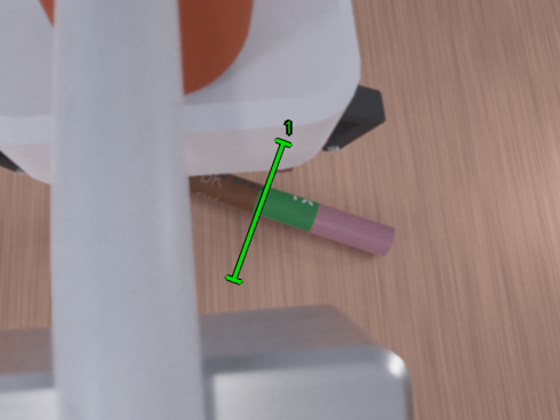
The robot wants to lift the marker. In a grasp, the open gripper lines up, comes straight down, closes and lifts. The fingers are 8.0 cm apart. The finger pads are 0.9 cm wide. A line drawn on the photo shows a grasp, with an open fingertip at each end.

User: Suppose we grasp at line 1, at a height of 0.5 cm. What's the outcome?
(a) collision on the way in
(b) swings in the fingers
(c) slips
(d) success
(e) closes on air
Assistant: d
